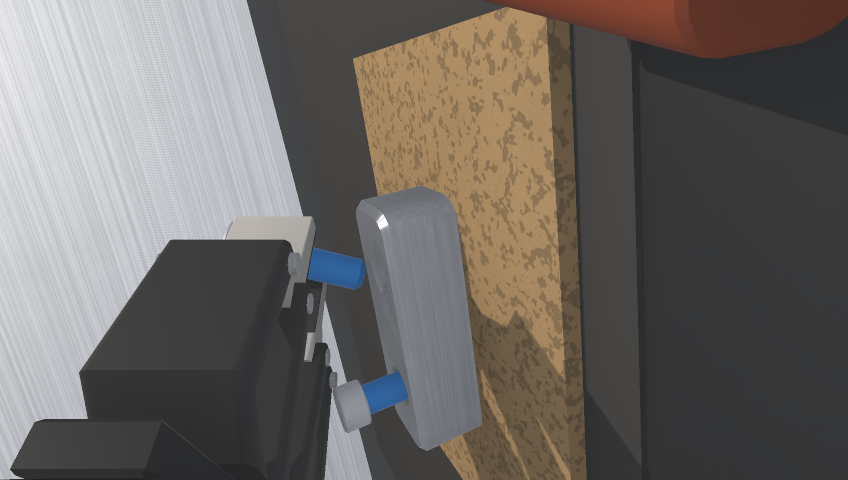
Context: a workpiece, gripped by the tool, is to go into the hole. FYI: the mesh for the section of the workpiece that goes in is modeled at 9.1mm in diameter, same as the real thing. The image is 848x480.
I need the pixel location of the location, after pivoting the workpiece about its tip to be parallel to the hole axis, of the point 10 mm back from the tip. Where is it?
(330, 286)
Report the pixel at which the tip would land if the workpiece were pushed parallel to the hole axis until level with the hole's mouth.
(375, 272)
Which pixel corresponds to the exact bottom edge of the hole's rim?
(385, 294)
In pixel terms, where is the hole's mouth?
(379, 275)
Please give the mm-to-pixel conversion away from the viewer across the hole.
0.8
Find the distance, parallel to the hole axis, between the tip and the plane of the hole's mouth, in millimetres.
3.7 mm
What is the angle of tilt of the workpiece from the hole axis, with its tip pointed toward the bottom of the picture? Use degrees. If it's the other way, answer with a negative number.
31
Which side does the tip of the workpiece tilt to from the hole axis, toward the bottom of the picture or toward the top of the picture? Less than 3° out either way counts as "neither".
Down
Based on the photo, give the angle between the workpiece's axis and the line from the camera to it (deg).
86°
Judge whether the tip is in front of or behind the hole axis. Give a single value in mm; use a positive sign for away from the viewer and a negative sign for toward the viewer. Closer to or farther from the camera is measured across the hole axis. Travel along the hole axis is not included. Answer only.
2.9
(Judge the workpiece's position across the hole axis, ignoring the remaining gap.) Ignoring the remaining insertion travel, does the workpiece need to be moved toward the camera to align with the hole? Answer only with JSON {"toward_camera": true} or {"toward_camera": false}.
{"toward_camera": true}
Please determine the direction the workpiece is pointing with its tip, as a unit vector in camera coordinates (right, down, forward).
[0.96, 0.25, 0.16]
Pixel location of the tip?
(363, 275)
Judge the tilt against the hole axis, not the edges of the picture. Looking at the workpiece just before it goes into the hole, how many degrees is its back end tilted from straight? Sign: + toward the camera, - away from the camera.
-7°
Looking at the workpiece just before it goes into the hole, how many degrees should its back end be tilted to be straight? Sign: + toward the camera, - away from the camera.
+7°
